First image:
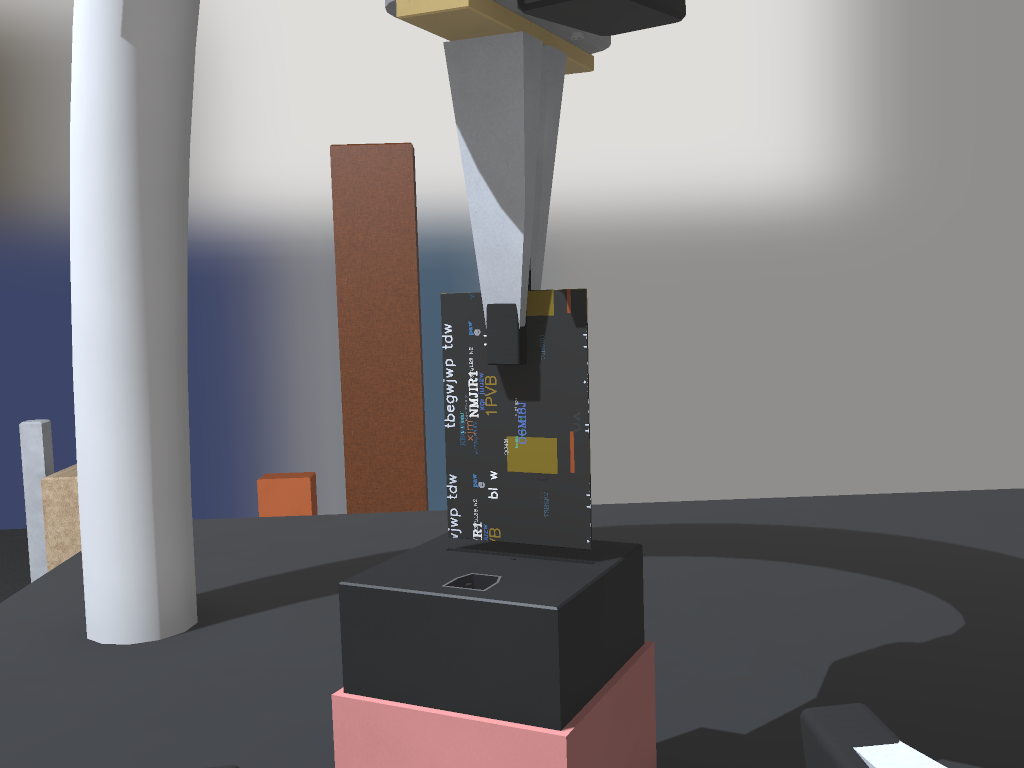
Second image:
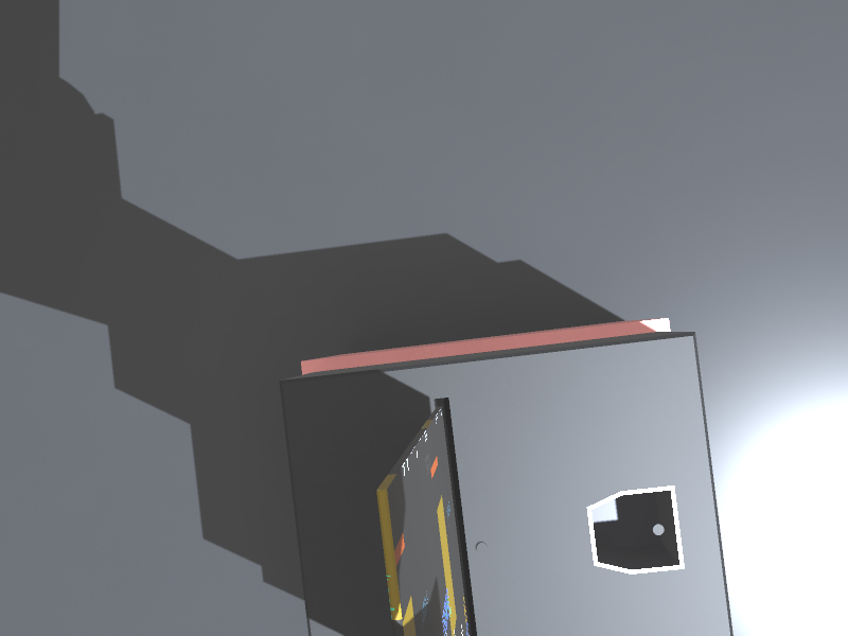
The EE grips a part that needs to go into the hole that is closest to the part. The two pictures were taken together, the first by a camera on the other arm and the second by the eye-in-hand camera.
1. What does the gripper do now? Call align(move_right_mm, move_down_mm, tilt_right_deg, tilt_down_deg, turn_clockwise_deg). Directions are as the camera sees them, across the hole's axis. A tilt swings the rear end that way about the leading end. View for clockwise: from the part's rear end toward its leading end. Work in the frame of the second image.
align(0.3, -0.2, 1, 0, 0)
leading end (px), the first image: [517, 543]
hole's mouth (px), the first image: [518, 556]
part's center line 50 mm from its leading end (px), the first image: [514, 397]
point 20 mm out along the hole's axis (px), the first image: [516, 498]
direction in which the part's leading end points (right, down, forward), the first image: [0.03, 1.00, 0.08]
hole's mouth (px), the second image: [459, 550]
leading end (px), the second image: [457, 557]
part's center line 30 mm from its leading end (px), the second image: [449, 608]
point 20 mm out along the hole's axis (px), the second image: [456, 579]
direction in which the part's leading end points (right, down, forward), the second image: [0.07, 0.01, 1.00]
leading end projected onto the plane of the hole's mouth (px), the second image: [457, 551]
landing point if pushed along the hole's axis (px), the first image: [518, 555]

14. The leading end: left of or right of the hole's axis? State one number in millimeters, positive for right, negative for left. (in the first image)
0
